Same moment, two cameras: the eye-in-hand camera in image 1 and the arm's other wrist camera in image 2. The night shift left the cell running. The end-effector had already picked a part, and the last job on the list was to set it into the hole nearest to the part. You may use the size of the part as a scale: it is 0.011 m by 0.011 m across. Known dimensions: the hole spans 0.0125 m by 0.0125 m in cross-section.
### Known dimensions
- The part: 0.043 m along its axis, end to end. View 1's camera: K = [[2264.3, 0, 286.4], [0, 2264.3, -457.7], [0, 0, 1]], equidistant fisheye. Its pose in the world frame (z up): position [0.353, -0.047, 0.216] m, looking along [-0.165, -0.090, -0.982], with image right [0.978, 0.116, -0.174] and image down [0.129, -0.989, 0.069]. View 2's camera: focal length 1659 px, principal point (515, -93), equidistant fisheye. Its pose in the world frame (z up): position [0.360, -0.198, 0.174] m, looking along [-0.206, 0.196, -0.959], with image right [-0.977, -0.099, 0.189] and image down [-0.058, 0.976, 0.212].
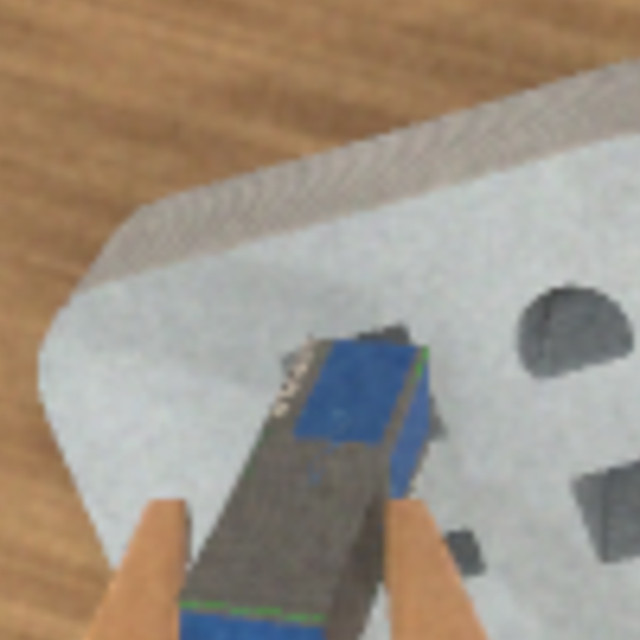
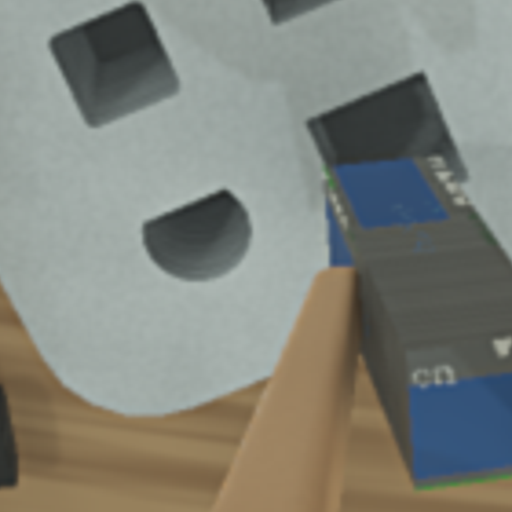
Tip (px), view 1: (367, 395)
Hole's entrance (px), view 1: (363, 397)
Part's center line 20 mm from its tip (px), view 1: (319, 509)
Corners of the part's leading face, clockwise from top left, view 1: (306, 336), (428, 346), (428, 452), (308, 441)
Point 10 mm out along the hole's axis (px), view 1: (347, 444)
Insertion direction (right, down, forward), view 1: [0.17, -0.07, 0.98]
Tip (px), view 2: (384, 216)
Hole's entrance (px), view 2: (388, 150)
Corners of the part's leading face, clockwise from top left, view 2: (322, 167), (438, 155), (444, 264), (330, 277)
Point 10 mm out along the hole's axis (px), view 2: (401, 188)
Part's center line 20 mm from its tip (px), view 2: (425, 294)
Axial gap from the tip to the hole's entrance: 7.4 mm
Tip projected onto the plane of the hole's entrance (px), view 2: (375, 187)
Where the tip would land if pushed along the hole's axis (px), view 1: (379, 361)
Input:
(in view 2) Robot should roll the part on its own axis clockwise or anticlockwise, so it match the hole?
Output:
anticlockwise
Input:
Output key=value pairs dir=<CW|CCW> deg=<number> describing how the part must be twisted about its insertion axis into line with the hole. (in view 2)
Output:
dir=CCW deg=19.9
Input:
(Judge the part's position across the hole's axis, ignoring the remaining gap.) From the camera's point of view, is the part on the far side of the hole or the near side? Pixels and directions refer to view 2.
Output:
The far side
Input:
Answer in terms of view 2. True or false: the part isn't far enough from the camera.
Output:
False
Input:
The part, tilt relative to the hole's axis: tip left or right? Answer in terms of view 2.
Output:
Left
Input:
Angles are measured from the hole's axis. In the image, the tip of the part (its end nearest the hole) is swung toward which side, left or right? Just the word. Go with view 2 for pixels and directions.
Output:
left
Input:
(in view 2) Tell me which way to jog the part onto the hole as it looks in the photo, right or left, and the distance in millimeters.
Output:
Right, 2.3 millimeters
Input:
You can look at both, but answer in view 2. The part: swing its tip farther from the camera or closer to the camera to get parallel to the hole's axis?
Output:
Closer
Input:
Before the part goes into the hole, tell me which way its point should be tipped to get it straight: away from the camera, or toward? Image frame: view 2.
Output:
Toward
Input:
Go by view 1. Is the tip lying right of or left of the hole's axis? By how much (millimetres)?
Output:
0.3 mm right
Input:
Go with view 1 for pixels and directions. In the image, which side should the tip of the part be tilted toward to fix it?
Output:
Left
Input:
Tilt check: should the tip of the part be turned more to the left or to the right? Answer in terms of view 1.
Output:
left
